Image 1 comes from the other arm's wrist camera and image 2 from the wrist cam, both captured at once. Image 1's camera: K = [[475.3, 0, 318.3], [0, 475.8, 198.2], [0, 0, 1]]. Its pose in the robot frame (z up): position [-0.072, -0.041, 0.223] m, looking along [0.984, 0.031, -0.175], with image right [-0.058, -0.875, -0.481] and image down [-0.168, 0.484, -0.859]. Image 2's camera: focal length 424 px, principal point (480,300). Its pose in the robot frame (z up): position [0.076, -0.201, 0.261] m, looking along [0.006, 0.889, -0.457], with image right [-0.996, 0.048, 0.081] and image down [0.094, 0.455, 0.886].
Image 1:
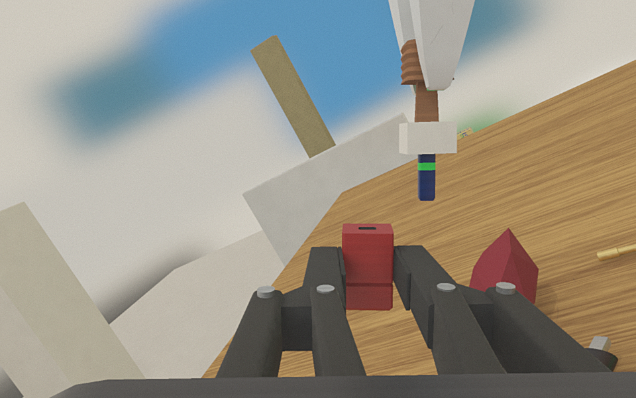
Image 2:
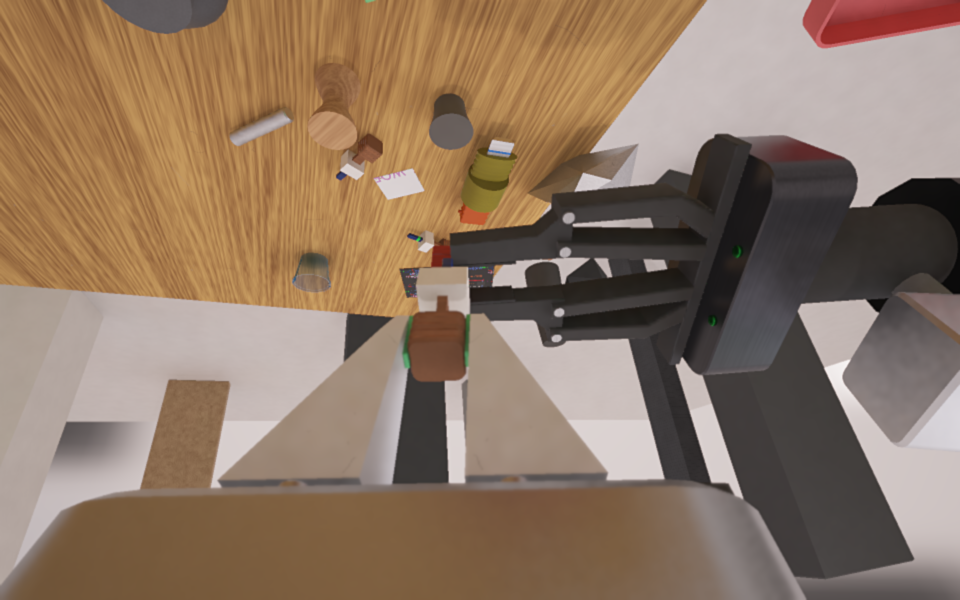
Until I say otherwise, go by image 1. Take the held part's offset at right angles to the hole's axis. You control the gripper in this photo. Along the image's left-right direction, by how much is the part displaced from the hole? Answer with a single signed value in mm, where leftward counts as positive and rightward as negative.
-20.1 mm
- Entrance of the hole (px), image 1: (367,228)
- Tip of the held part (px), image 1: (426,200)
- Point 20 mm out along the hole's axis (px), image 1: (367,171)
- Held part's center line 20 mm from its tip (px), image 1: (426,141)
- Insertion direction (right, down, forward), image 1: [0.01, 0.99, 0.17]
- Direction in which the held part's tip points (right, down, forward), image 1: [0.03, 0.99, 0.13]
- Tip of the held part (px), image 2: (448,263)
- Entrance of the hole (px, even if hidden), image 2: (448,293)
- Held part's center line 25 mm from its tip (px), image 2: (443,302)
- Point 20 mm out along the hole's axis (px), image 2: (448,323)
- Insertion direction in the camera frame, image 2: [-0.05, -0.57, 0.82]
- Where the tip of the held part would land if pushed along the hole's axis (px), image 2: (448,250)
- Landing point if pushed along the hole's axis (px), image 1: (425,228)
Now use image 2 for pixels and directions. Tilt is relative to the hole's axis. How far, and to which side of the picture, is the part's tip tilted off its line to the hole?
2° to the right
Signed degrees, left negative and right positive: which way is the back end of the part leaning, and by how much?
-2°
